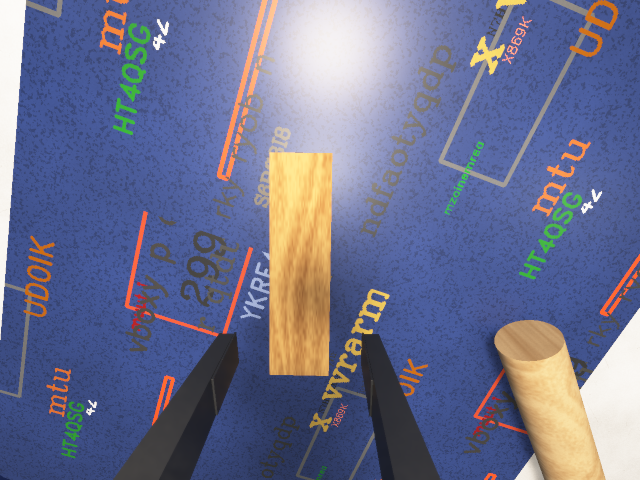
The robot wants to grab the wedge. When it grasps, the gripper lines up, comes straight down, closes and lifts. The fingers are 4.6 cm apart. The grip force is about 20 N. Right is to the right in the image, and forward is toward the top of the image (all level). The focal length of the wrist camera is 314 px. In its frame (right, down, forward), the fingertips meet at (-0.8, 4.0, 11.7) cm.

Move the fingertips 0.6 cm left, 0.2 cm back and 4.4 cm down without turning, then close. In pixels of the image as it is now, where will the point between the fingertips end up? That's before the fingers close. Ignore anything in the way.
(295, 298)

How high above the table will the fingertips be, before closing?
2.4 cm

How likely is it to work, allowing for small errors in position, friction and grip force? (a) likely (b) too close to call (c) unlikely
c

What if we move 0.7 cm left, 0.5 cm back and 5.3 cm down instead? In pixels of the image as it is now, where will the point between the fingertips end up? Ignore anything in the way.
(295, 296)

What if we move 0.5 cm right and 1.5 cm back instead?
(312, 380)

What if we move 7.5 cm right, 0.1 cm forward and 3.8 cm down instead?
(460, 298)

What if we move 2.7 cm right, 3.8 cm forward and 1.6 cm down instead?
(369, 239)
